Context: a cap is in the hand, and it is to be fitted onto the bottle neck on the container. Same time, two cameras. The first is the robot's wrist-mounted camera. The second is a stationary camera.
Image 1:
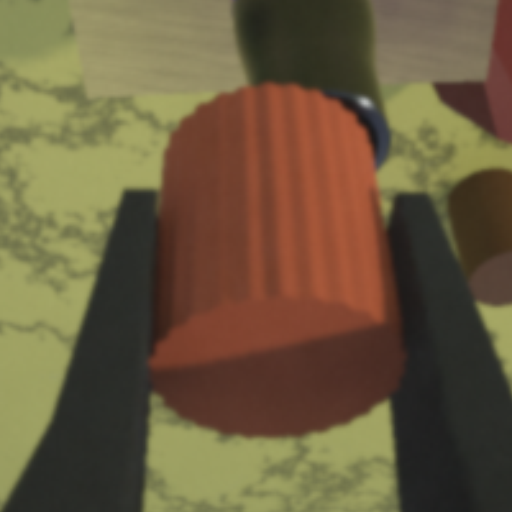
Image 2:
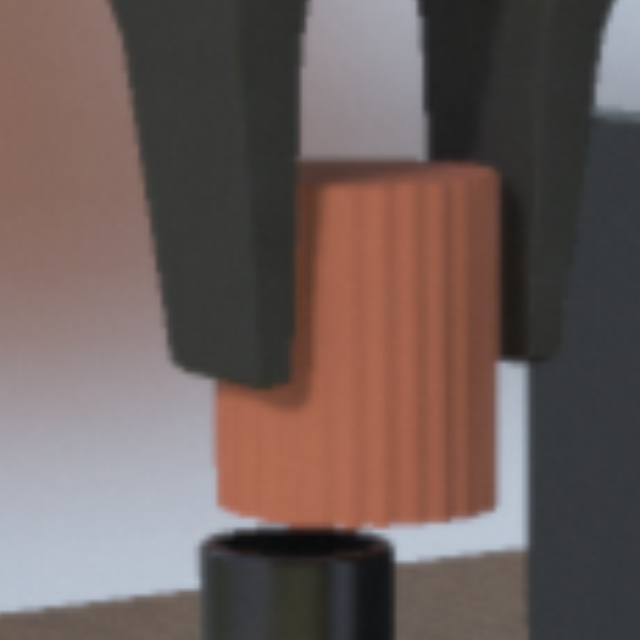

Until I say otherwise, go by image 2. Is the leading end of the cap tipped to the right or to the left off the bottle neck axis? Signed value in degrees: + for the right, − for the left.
0
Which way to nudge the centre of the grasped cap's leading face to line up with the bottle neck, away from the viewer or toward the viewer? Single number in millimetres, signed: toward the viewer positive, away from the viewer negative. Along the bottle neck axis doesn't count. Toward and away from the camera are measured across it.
+4.1
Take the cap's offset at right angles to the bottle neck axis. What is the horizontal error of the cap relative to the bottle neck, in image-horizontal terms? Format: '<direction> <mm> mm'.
right 5.2 mm
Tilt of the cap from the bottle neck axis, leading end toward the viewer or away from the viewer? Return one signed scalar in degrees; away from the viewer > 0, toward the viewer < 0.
0
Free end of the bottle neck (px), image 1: (321, 148)
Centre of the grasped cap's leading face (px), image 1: (267, 166)
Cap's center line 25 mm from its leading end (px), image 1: (276, 342)
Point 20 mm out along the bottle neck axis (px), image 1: (337, 278)
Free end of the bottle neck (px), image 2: (296, 542)
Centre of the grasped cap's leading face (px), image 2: (357, 503)
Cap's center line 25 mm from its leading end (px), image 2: (355, 217)
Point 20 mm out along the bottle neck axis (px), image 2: (294, 311)
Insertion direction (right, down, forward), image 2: [0.01, 1.00, 0.04]
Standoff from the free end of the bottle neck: 2.7 mm
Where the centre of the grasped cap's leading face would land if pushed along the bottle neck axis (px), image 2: (357, 534)
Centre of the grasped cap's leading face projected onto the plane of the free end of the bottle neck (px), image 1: (266, 151)
